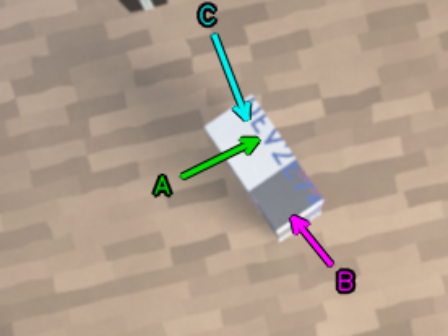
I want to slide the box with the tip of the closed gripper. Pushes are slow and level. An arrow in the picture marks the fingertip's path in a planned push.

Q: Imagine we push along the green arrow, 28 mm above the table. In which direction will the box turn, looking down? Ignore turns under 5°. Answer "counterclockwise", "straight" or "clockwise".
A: clockwise

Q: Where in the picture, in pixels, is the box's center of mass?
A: (266, 173)

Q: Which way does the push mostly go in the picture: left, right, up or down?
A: right
